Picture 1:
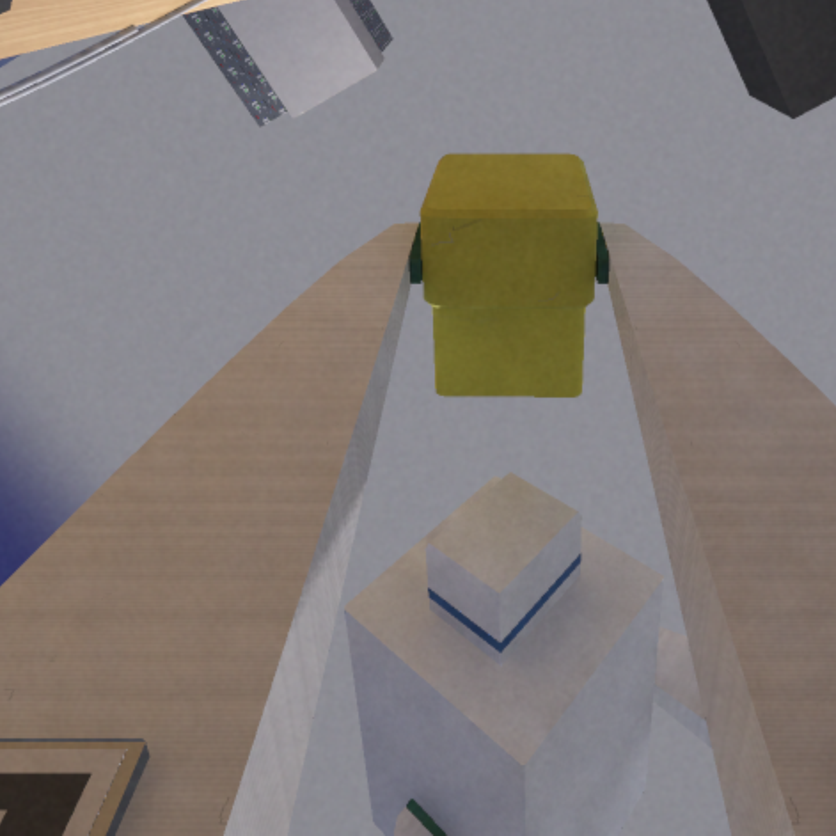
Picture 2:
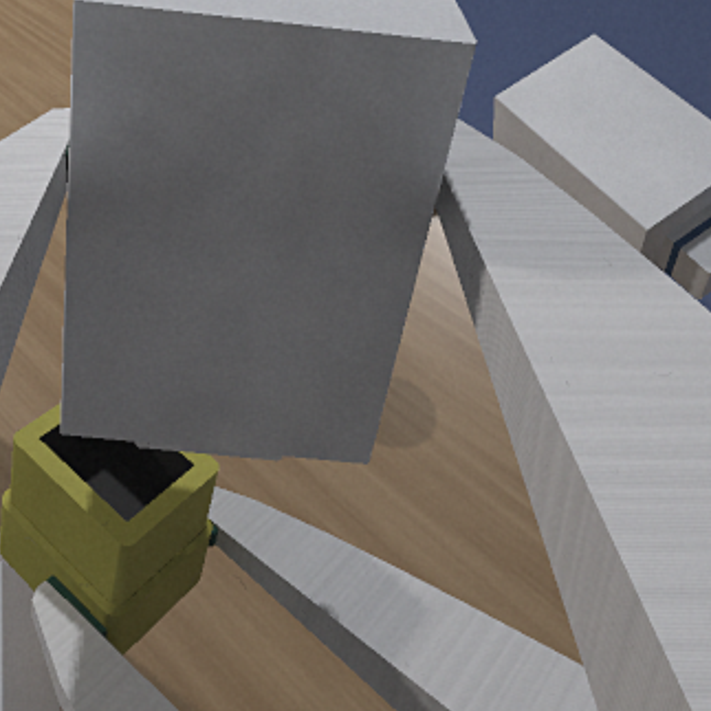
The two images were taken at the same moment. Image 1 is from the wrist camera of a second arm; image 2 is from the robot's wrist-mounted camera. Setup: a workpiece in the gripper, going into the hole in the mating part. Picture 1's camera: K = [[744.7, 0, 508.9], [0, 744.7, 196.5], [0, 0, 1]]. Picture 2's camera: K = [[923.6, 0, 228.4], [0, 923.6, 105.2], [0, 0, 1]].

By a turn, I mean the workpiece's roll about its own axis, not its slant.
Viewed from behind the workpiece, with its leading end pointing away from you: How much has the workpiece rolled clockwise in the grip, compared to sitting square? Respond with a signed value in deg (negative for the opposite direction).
0
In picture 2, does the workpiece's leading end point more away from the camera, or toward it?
Away
